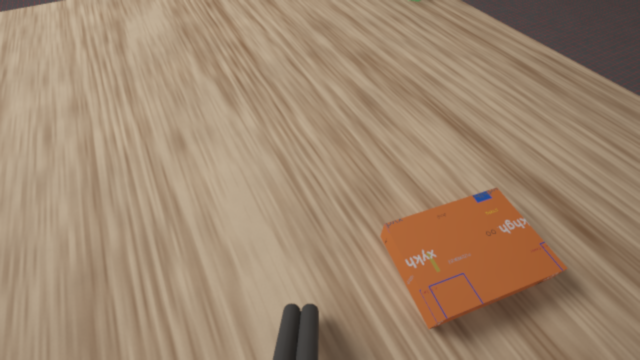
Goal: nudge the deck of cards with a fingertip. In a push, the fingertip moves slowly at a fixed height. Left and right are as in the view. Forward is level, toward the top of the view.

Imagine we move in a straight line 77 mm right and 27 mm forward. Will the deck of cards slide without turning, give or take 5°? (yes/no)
yes

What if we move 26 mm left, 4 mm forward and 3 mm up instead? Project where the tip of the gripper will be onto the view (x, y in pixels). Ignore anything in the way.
[255, 303]

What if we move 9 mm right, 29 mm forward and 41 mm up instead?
[316, 231]
